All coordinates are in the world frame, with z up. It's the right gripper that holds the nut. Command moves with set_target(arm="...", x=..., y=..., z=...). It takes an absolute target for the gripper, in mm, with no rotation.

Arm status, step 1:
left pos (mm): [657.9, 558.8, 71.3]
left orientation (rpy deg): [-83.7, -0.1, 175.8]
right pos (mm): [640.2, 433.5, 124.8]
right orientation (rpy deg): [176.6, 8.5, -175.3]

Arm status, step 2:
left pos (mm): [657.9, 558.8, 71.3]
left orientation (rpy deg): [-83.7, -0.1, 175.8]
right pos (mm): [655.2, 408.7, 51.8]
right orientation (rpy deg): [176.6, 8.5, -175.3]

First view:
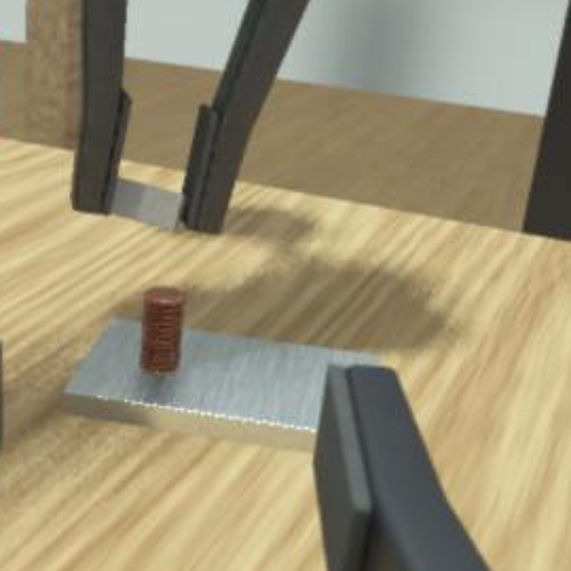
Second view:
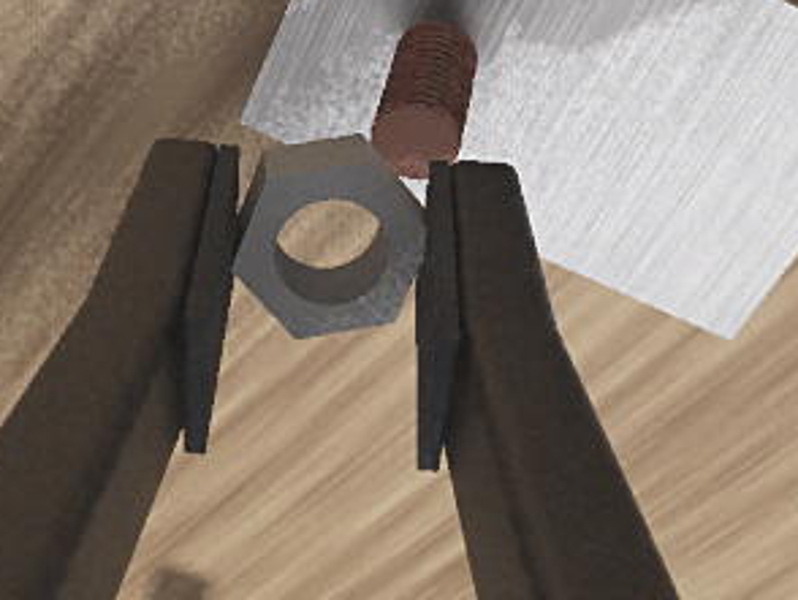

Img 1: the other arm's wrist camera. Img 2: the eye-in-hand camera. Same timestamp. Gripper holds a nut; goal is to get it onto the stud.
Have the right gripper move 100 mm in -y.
set_target(arm="right", x=655.2, y=308.7, z=51.8)
